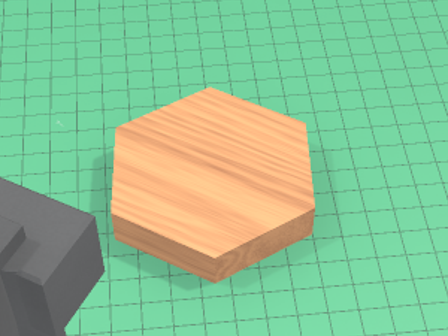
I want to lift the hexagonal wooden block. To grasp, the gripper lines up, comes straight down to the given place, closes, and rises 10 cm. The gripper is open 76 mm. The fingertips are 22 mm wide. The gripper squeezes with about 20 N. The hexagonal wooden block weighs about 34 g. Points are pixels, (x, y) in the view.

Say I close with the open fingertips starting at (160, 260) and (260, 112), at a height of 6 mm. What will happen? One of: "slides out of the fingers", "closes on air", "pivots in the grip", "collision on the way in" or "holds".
holds
